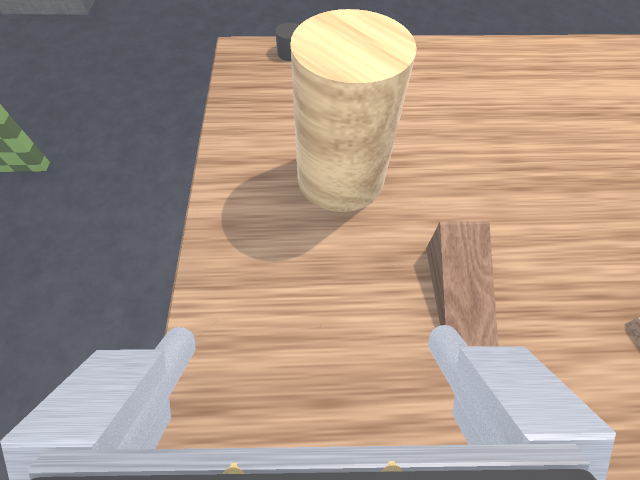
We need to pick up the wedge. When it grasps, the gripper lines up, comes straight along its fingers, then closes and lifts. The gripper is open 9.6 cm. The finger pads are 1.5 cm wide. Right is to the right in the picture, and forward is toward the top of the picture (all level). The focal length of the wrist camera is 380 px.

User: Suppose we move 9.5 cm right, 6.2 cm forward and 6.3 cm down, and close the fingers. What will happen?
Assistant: It's held firmly, and lifts cleanly.

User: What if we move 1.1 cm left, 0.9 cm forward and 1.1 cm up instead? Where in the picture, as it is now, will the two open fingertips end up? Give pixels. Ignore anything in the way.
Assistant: (164, 311) and (405, 310)

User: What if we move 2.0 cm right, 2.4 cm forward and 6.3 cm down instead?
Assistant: (265, 332) and (428, 331)
